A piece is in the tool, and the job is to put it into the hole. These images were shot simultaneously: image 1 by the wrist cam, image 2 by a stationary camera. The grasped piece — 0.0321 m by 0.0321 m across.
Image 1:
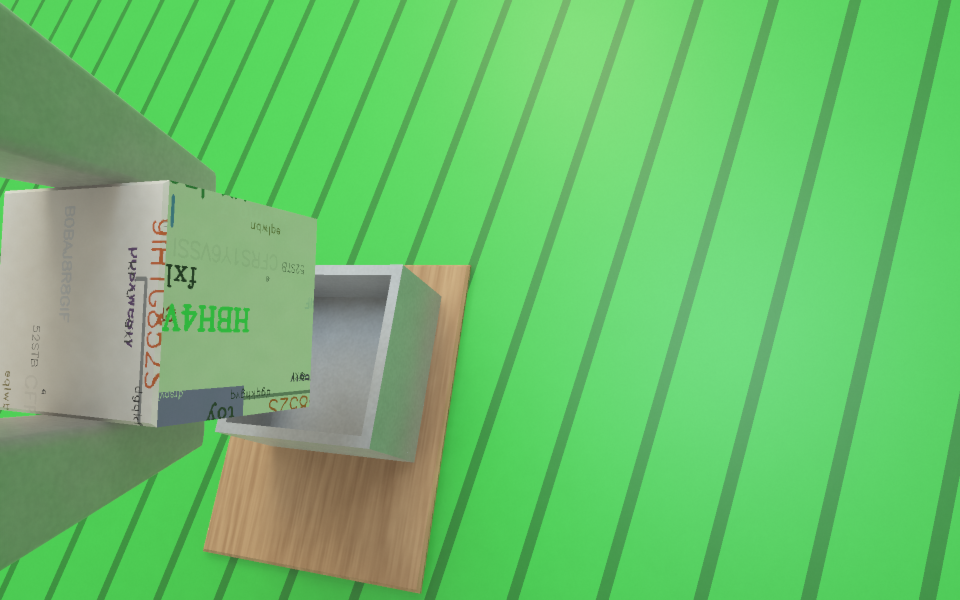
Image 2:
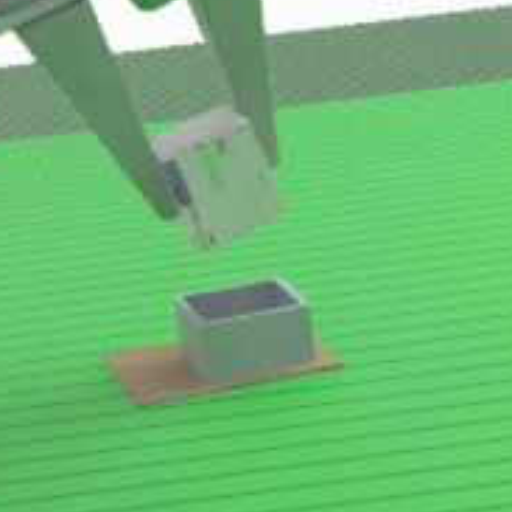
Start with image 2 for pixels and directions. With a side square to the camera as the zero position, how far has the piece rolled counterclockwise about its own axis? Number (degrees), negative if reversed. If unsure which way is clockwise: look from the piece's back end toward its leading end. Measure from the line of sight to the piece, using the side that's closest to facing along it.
+8
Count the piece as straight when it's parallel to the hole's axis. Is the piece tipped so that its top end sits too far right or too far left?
left
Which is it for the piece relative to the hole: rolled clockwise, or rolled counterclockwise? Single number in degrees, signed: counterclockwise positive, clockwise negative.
0
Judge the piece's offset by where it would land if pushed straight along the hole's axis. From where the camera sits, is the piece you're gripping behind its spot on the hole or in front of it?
In front
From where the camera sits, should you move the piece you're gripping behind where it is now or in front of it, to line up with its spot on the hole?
Behind
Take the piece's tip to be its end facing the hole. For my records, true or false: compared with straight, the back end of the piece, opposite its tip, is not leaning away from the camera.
True
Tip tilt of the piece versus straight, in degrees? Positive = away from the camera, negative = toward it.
+4°
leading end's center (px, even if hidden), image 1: x=240, y=310
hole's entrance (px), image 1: x=307, y=349
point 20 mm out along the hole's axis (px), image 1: x=249, y=321
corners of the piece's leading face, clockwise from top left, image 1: x=179, y=227, x=316, y=222, x=308, y=403, x=171, y=391
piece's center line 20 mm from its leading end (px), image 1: x=152, y=305
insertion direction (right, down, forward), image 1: [0.37, 0.32, 0.87]
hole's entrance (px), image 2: x=240, y=300
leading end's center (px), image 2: x=232, y=223
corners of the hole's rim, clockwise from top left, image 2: x=181, y=296, x=274, y=279, x=301, y=304, x=204, y=322
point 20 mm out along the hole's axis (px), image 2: x=233, y=244
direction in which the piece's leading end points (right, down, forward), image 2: [0.36, 0.79, 0.50]
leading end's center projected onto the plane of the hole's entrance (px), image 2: x=242, y=304
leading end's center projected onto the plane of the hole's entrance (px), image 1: x=327, y=353
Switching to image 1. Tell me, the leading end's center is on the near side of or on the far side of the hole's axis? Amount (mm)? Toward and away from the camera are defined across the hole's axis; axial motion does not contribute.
5.1 mm to the near side
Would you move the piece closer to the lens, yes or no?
No
